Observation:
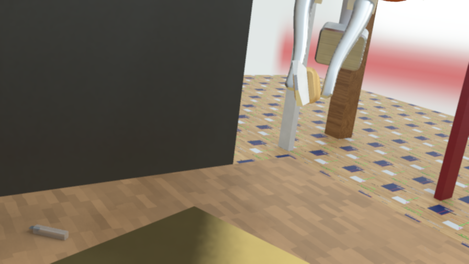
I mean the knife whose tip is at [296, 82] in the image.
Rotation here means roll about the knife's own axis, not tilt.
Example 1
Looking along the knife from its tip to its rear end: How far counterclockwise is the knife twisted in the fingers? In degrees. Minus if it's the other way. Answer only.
19
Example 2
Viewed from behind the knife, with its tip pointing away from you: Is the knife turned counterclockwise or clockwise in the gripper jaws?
clockwise
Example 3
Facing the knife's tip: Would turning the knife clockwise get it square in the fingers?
yes
